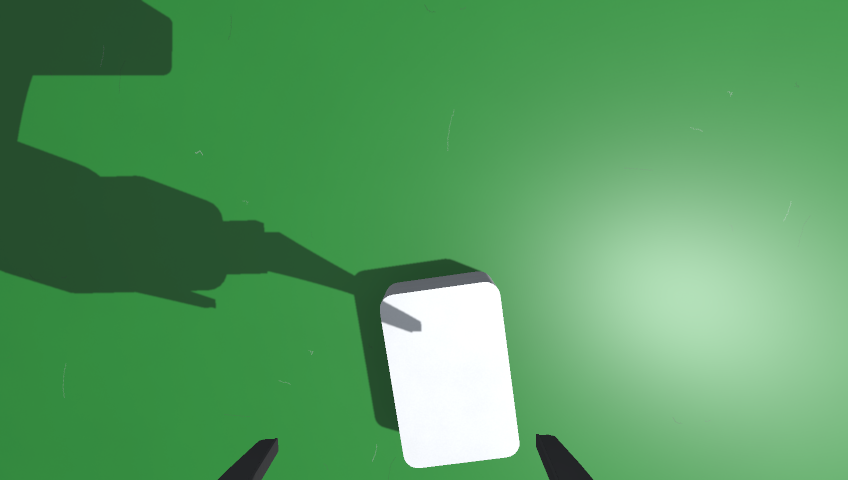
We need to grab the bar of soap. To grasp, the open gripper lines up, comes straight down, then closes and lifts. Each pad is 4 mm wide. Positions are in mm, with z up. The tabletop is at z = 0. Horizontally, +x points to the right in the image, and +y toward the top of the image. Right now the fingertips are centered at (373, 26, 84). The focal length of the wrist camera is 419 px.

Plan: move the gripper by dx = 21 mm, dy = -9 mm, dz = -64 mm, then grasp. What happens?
It's held firmly, and lifts cleanly.

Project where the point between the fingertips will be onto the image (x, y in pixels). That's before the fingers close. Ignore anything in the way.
(461, 377)
